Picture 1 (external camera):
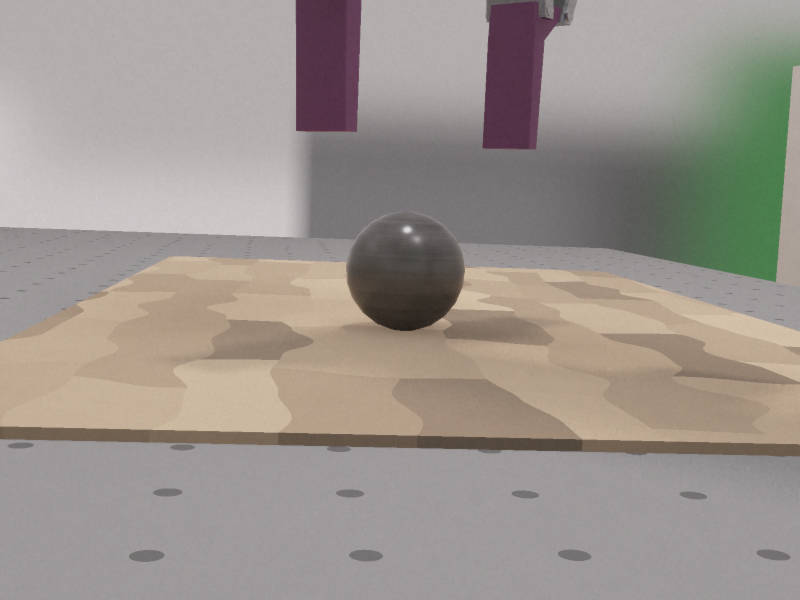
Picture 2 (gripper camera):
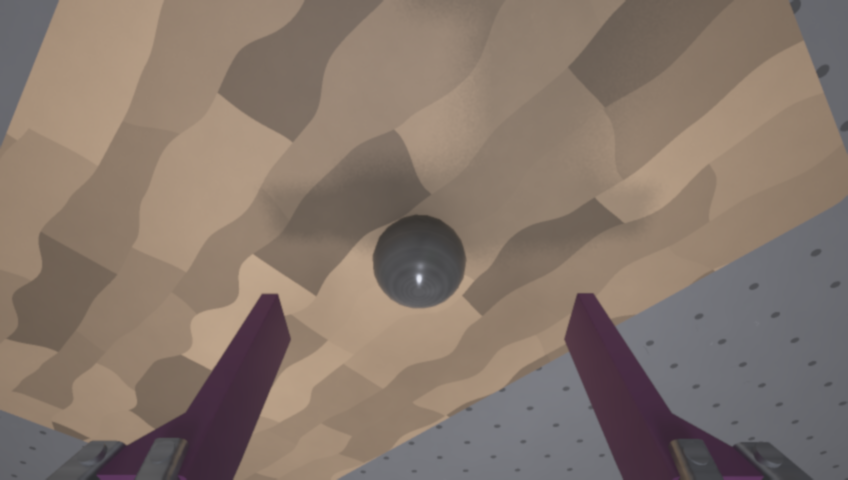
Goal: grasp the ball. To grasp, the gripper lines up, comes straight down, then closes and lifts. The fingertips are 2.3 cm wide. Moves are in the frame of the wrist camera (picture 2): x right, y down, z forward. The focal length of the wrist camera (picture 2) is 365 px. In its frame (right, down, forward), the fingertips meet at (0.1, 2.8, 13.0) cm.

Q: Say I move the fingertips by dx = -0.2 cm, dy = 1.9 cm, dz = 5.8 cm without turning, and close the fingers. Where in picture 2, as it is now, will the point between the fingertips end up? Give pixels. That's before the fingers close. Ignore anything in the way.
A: (423, 329)

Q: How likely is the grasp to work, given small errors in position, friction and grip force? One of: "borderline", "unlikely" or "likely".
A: unlikely
